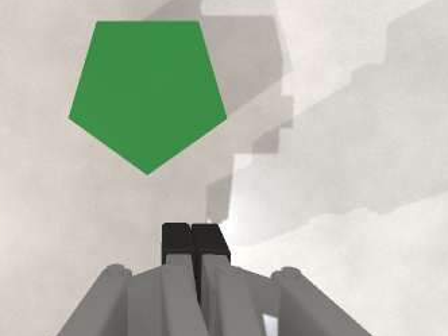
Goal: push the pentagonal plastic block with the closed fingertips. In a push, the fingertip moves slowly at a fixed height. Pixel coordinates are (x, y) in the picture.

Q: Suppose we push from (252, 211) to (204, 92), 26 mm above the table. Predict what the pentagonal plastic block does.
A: It slides, and turns counterclockwise by about 40° (seen from above).
